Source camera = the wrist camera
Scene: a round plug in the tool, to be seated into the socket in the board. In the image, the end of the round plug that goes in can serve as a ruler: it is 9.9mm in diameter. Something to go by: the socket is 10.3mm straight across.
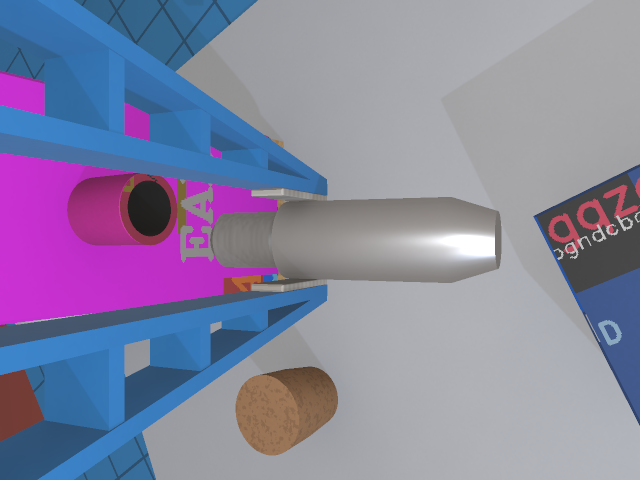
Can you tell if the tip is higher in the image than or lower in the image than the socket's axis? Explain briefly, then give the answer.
Tip at (220, 240), socket at (150, 208)
Gap along the axis ≈ 11.6 mm
Pushed straight in, it lands at (175, 240)
Its miss has a component of 33.1 px toward the bottom of the picture
Scale that way ≈ 5.3 px/mm
Offset = 33.1 / 5.3 = 6.2 mm
Answer: lower
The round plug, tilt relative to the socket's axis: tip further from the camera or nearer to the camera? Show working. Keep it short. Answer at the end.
Tip at (220, 240)
30 mm back along its center line: (377, 240)
If it were straight, that would be at (366, 237)
The difference has a component of 13.4 px further from the camera
At about 2.89 px/mm, that's 13.4 / 2.89 = 4.6 mm
Its rear end leans asin(4.6 / 30) = 9° that way, so its tip points nearer to the camera
Answer: nearer
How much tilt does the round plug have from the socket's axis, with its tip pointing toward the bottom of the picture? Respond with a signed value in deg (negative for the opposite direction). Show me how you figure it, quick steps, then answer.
Tip at (220, 240)
30 mm back along its center line: (377, 240)
If it were straight, that would be at (366, 237)
The difference has a component of 3.6 px toward the bottom of the picture
At about 6.27 px/mm, that's 3.6 / 6.27 = 0.6 mm
Its rear end leans asin(0.6 / 30) = 1° that way, so its tip points toward the top of the picture
Answer: -1
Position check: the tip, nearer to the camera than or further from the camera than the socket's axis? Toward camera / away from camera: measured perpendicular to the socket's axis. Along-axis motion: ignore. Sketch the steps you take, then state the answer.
Tip at (220, 240), socket at (150, 208)
Gap along the axis ≈ 11.6 mm
Pushed straight in, it lands at (175, 240)
Its miss has a component of 24.0 px further from the camera
Scale that way ≈ 4.01 px/mm
Offset = 24.0 / 4.01 = 6.0 mm
Answer: further
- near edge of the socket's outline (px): (127, 208)
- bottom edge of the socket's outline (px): (151, 236)
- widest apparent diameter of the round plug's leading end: 37 px
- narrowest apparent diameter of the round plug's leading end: 20 px
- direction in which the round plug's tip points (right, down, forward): [-0.92, 0.00, 0.40]
